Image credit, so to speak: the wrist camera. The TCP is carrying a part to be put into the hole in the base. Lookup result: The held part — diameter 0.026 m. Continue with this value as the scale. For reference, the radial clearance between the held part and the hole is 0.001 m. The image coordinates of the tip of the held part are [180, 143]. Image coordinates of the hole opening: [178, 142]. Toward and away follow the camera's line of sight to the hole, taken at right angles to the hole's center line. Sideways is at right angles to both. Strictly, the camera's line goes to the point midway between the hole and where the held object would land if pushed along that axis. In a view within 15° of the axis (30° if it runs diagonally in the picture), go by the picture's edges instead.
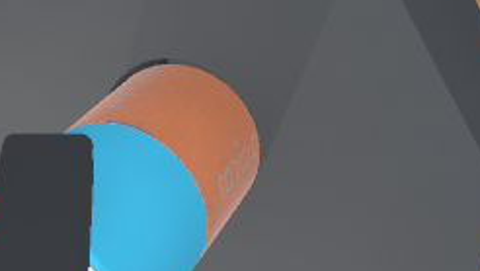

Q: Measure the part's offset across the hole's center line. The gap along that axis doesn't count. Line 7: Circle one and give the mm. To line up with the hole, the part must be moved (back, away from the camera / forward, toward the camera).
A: Back, away from the camera, 2 mm
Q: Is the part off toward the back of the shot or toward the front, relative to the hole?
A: Toward the front
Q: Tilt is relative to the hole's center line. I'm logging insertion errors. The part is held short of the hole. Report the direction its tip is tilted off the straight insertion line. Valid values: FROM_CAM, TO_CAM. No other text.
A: FROM_CAM
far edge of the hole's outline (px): [131, 188]
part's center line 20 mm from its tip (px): [130, 198]
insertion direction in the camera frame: [0.47, -0.52, 0.71]
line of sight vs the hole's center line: 36°
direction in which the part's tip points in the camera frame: [0.41, -0.50, 0.76]
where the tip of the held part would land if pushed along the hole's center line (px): [188, 135]
